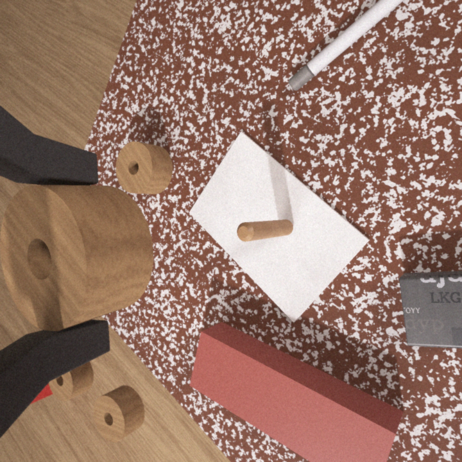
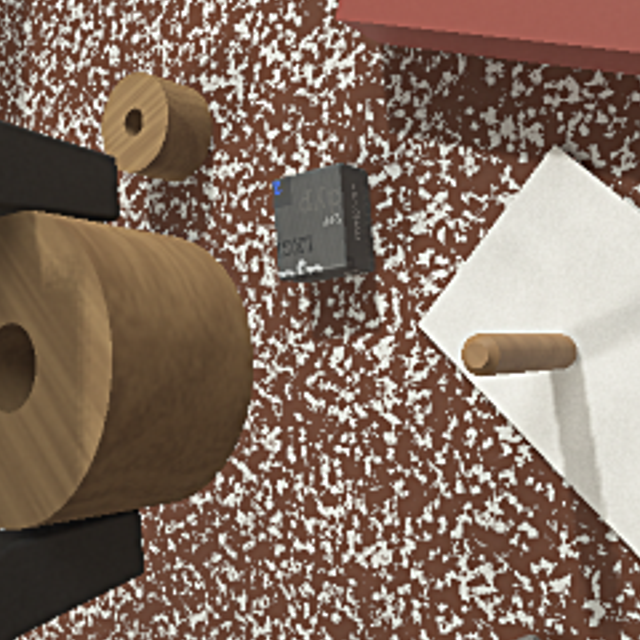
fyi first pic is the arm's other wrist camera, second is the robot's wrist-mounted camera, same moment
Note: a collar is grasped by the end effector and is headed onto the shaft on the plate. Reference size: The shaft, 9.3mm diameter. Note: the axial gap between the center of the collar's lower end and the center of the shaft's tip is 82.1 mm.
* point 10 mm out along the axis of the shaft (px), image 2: (453, 356)
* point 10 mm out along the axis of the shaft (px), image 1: (231, 233)
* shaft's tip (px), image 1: (243, 232)
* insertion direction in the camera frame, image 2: [0.54, 0.02, 0.84]
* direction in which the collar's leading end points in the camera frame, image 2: [0.54, 0.06, 0.84]
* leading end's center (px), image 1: (108, 247)
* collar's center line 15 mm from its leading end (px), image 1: (60, 255)
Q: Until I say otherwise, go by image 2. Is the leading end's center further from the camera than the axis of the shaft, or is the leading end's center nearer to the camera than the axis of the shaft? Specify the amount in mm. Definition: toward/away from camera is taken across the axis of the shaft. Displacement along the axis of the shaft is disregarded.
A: 4.6 mm further
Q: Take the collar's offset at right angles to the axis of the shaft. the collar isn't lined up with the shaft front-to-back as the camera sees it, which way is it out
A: back, away from the camera
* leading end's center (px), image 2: (156, 369)
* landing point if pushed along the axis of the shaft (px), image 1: (251, 231)
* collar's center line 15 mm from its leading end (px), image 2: (53, 368)
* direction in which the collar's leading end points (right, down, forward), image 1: [0.53, -0.10, 0.84]
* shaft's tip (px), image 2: (476, 355)
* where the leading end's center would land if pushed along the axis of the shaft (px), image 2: (457, 355)
